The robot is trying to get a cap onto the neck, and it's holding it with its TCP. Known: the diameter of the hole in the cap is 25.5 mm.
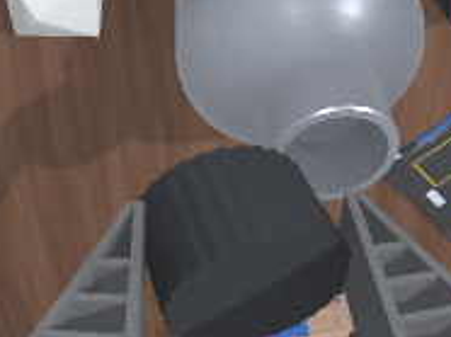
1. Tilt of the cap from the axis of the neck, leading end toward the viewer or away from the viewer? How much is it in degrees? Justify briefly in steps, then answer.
If it were straight, the cap would be seen about 45° from end-on
It's seen about 50° from end-on
Its tail end leans 50 - 45 = 5° away from the viewer, so its leading end points toward the viewer
Final answer: 5° toward

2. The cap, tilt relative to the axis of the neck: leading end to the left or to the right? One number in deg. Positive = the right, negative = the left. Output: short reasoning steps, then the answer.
Leading end at (220, 205)
20 mm back along its center line: (257, 286)
If it were straight, that would be at (226, 287)
The difference has a component of 29.8 px to the right
At about 6.58 px/mm, that's 29.8 / 6.58 = 4.5 mm
Its tail end leans asin(4.5 / 20) = 13° that way, so its leading end points to the left
Final answer: -13
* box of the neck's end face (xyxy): [271, 109, 397, 199]
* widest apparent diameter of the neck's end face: 129 px
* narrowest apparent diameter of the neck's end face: 86 px
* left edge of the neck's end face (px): (272, 170)
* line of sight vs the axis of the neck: 43°
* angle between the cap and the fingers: 14°
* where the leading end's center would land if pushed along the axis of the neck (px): (218, 187)
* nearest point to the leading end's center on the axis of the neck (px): (340, 174)
